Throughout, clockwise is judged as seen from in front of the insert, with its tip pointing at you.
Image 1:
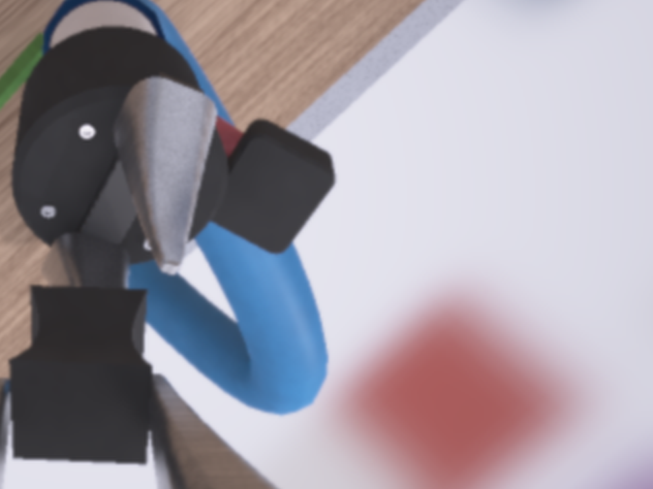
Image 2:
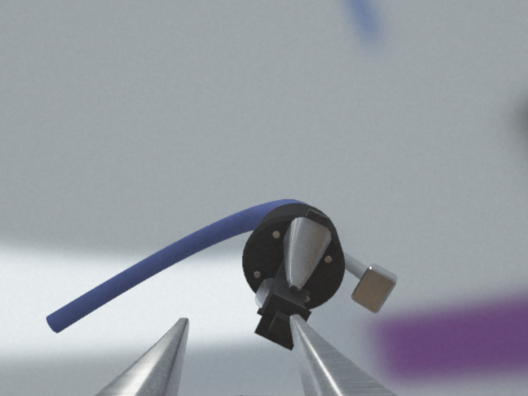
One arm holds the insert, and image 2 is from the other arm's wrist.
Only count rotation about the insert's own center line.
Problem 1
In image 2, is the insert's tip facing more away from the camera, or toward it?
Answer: toward
